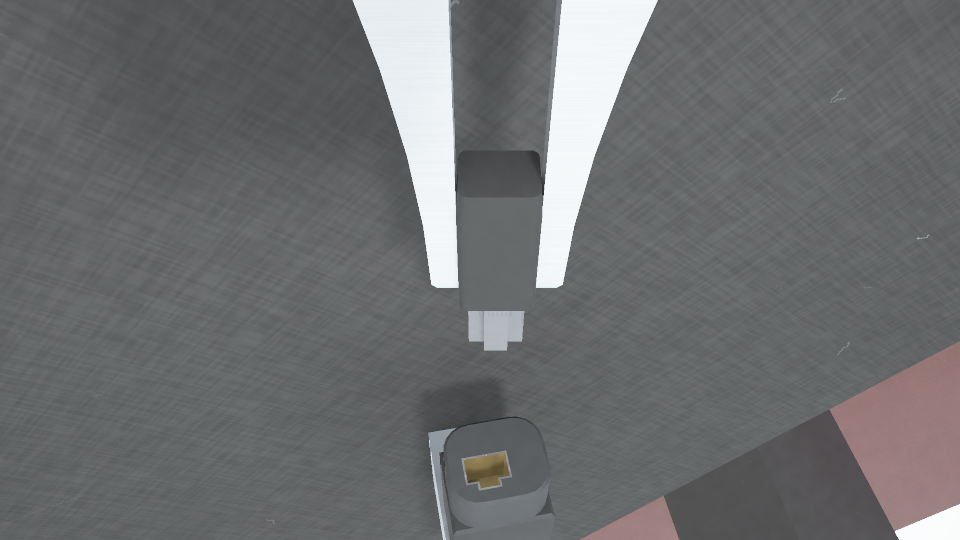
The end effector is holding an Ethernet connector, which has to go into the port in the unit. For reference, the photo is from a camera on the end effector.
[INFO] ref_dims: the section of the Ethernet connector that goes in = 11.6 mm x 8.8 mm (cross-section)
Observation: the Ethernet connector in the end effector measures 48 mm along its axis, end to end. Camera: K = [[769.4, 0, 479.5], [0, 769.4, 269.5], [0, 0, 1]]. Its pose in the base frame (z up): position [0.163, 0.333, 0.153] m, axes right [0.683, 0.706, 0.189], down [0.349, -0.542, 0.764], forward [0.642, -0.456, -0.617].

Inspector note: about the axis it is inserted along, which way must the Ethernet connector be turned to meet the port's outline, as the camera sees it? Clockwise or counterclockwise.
counterclockwise

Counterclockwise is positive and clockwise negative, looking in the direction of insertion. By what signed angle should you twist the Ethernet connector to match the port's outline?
+10.9°

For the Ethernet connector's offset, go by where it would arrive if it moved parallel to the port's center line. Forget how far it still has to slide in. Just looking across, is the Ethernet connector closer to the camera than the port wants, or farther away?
farther away

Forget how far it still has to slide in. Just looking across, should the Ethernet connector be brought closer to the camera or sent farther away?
closer

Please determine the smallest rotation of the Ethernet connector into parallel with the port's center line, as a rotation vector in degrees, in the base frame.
[0, 0, 0]

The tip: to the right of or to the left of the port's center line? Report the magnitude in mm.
1.4 mm right

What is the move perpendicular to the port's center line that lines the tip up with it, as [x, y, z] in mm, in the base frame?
[-1.1, -1.2, 0.6]

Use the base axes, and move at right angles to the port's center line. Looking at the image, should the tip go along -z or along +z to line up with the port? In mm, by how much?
0.6 mm +z

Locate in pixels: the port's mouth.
(486, 467)

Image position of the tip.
(495, 329)

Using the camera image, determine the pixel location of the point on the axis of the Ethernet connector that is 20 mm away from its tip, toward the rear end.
(496, 273)

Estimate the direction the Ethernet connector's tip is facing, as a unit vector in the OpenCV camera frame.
[0.00, 0.63, 0.78]

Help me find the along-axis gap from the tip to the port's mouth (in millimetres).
69.3

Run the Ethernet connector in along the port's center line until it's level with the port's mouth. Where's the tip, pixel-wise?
(491, 464)
